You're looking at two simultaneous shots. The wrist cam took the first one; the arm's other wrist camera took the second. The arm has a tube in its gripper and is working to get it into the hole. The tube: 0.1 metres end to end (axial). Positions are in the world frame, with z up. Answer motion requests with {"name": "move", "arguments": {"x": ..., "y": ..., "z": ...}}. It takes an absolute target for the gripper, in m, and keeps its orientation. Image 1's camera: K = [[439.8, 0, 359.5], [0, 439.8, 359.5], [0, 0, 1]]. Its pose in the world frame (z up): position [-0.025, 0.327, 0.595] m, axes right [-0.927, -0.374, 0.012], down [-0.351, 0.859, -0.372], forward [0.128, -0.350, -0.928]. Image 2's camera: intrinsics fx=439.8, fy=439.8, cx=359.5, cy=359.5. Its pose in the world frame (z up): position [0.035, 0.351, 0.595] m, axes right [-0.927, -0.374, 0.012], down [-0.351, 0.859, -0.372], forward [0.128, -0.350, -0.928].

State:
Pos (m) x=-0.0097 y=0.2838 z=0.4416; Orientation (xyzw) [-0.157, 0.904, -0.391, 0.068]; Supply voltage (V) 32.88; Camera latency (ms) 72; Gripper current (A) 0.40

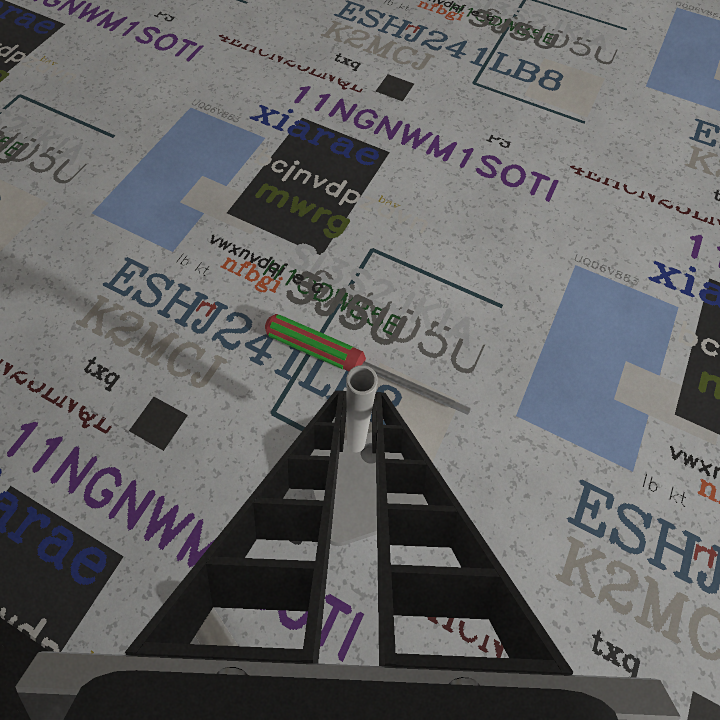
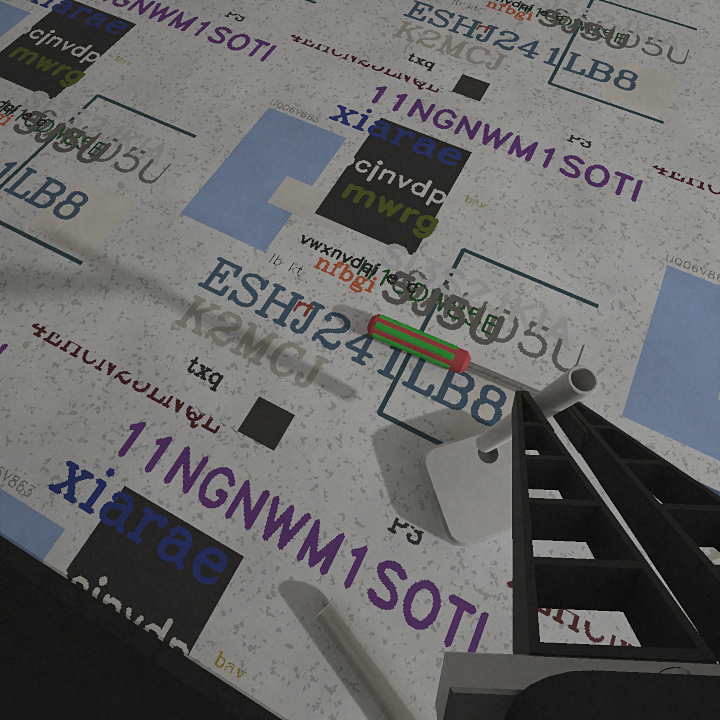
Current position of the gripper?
x=-0.0097 y=0.2838 z=0.4416
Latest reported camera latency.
72 ms
